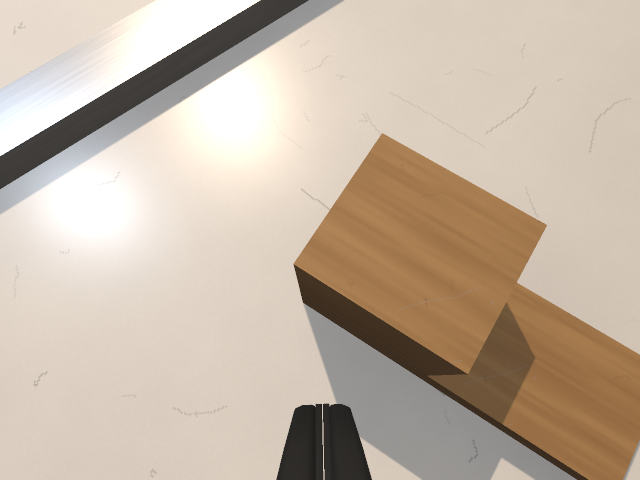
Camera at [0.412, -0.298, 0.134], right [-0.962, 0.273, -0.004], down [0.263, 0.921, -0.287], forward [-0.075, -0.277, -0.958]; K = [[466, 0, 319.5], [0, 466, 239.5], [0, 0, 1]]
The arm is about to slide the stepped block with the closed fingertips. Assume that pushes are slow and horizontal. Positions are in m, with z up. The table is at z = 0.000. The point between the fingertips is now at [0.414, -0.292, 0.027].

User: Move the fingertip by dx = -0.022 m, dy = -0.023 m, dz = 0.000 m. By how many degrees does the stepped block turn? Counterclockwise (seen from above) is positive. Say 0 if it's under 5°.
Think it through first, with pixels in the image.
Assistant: The push goes from [322, 411] to [384, 282].
In the image, it goes mostly up.
The center of mass is at [440, 300]. Projected to the push's height, it's at [448, 294].
The push's line passes left of the center of mass.
Pushing up, left of the center of mass, turns it clockwise.
Answer: -14
